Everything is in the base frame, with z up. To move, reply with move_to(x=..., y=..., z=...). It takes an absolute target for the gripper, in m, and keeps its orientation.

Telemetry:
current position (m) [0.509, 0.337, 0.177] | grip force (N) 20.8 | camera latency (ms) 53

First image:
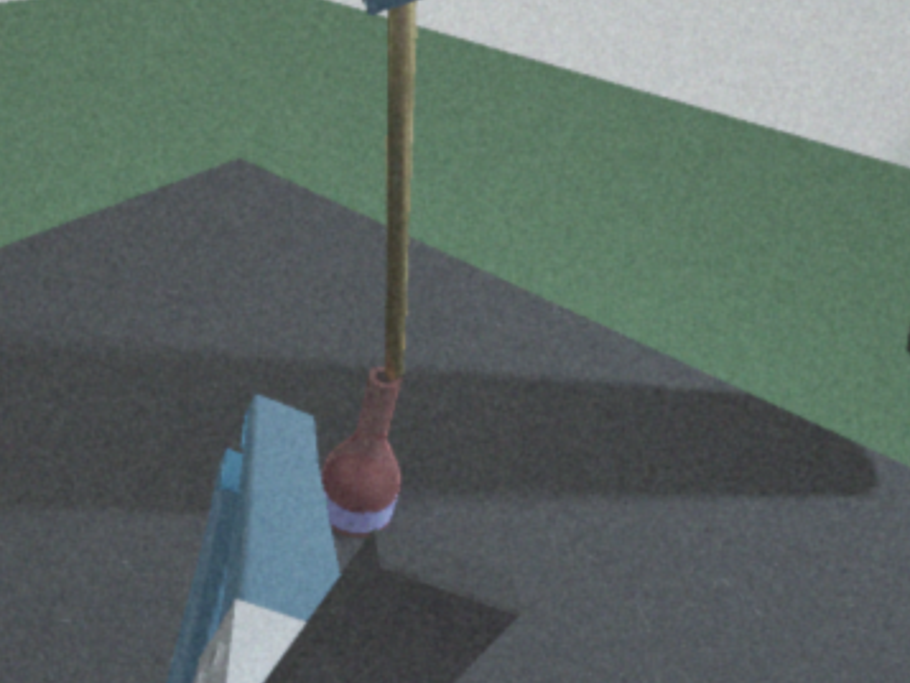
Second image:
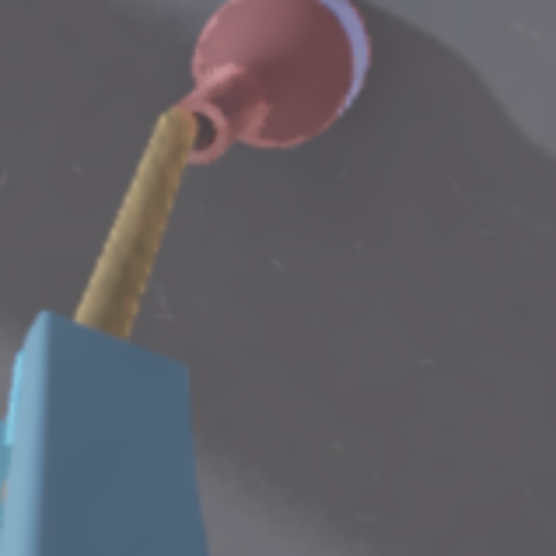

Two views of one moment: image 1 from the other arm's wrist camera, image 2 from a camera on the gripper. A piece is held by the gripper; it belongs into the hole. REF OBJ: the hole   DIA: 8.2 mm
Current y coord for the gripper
0.337
